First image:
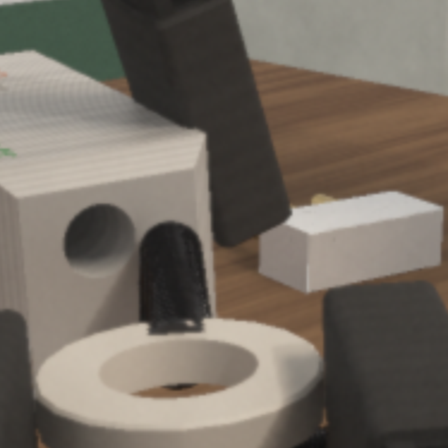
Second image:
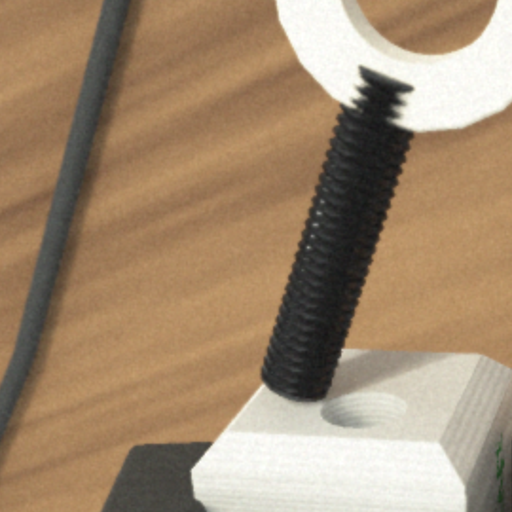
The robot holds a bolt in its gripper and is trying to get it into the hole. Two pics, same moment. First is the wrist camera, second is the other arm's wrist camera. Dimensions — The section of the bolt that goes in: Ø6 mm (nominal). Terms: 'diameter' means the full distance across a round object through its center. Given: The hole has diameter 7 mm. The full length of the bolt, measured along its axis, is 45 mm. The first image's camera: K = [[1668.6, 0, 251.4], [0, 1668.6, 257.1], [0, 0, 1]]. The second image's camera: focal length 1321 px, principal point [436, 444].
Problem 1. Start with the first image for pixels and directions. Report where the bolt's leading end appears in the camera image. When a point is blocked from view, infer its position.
[170, 250]
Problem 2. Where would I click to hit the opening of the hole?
[100, 241]
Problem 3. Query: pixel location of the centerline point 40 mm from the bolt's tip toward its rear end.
[182, 422]
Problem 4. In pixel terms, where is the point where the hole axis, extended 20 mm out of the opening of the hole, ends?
[187, 303]
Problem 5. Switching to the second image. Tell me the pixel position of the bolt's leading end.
[293, 384]
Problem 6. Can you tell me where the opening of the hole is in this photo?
[363, 409]
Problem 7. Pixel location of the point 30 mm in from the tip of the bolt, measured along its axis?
[405, 32]
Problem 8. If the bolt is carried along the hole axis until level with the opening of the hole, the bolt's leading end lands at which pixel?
[295, 397]
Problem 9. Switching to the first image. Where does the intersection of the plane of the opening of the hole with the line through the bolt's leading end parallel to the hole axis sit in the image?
[165, 247]
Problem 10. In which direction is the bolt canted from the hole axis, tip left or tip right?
right
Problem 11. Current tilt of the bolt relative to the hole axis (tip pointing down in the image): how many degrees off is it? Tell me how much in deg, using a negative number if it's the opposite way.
-1
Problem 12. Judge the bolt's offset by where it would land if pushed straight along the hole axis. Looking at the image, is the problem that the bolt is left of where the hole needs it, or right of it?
It's right of it.
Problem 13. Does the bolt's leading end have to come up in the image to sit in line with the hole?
yes
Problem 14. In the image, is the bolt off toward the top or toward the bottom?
Bottom
